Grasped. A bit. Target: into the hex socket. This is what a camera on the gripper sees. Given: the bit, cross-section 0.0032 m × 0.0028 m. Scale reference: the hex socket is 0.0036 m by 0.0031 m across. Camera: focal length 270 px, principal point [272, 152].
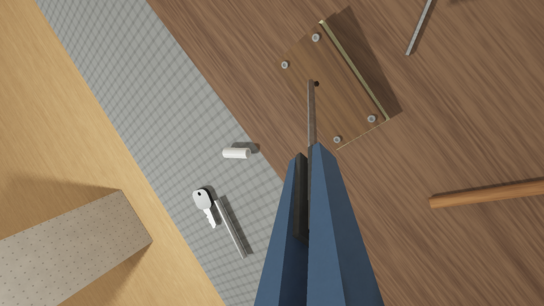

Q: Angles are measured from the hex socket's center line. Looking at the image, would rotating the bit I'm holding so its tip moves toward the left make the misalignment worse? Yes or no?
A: Yes

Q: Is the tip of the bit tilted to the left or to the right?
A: The tip is tilted to the left.

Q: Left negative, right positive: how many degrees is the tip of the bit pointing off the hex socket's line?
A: -16.9°

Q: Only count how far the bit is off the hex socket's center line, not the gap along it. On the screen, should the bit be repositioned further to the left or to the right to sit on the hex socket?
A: It should be repositioned further to the left.

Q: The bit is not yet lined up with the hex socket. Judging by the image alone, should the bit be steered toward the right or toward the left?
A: Toward the left

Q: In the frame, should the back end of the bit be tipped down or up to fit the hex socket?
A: up

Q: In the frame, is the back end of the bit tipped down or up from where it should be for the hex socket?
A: down

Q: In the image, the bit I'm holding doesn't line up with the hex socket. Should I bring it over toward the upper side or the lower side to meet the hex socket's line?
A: lower

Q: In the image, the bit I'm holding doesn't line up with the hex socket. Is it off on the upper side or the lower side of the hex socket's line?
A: upper

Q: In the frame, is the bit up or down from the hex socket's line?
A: It's up from the line in the frame.
